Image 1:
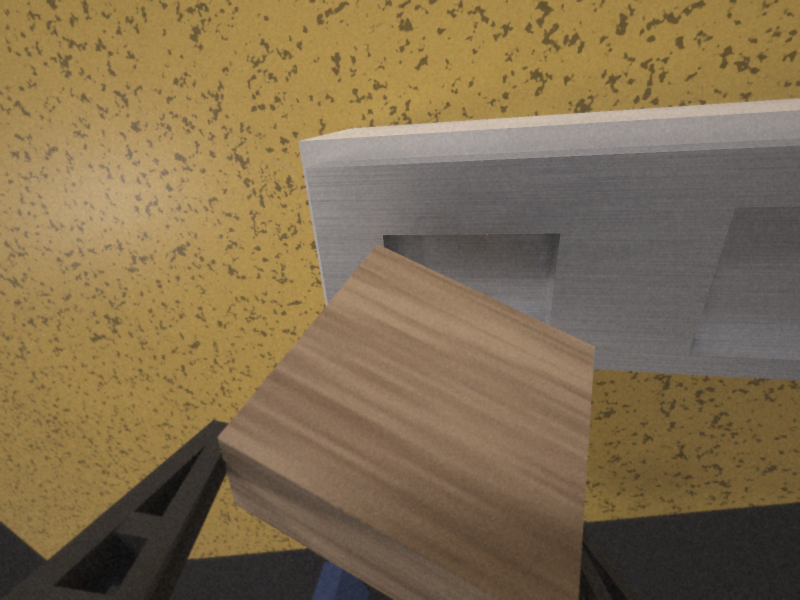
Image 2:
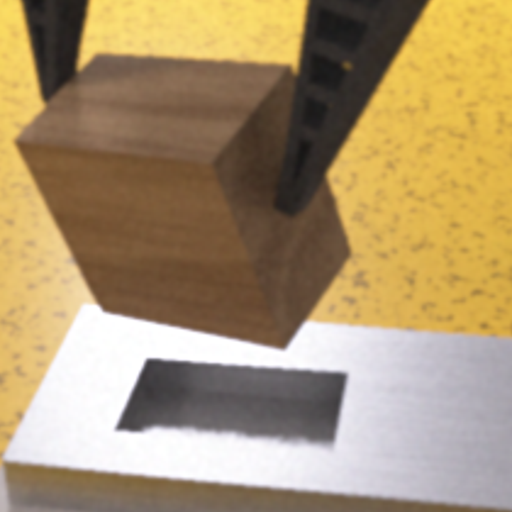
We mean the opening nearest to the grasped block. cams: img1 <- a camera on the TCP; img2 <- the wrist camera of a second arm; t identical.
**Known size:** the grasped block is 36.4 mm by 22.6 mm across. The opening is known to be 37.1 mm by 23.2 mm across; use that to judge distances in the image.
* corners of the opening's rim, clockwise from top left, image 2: (145, 355), (349, 371), (333, 452), (111, 431)
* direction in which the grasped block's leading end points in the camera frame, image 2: [0.30, 0.71, 0.64]
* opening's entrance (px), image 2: (233, 400)

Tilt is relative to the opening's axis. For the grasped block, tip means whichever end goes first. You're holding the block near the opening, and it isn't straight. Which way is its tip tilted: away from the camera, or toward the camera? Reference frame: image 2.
away

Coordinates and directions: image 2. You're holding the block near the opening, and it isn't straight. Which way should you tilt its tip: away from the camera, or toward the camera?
toward
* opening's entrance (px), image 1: (466, 284)
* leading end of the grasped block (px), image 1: (457, 336)
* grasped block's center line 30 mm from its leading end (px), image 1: (387, 502)

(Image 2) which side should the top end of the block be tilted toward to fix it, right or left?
right

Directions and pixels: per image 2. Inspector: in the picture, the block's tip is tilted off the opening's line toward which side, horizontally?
Right
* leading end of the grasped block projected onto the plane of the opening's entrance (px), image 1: (462, 282)
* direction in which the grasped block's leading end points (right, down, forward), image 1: [0.40, -0.61, 0.69]
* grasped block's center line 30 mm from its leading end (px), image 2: (163, 137)
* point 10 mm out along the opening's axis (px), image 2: (232, 352)
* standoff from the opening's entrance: 23 mm

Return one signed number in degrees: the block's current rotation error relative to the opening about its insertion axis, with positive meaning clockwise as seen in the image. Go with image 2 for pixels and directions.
22.3

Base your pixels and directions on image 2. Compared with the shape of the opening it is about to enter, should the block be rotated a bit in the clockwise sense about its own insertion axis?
No
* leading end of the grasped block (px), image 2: (224, 285)
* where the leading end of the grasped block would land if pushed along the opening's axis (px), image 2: (228, 399)

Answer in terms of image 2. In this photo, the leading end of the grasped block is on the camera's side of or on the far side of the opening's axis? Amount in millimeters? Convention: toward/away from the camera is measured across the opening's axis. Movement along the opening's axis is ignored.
far side, 1 mm

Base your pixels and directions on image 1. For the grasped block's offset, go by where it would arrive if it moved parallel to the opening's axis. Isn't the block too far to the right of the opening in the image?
No

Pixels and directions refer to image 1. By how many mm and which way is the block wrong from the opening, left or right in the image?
1 mm left
